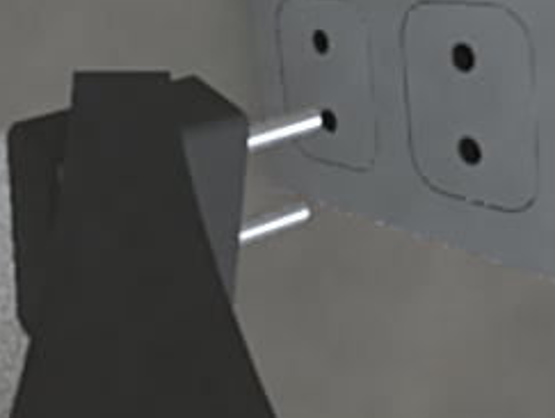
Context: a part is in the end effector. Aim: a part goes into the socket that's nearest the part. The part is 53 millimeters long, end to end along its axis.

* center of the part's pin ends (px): [307, 165]
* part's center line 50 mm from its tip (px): [46, 251]
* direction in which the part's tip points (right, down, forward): [0.88, -0.25, 0.41]

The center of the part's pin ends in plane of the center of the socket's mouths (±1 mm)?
no
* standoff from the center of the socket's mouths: 43 mm
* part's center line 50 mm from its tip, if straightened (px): [46, 251]
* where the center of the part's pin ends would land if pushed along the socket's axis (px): [487, 105]

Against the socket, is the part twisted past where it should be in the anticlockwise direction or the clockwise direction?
clockwise

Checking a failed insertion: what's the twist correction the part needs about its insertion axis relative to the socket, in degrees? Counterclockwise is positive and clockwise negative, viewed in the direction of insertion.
19°

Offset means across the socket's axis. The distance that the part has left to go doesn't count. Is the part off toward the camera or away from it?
toward

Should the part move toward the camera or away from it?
away

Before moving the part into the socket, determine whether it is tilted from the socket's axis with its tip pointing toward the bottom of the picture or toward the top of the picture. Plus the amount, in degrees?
0°
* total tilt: 0°
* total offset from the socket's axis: 5 mm
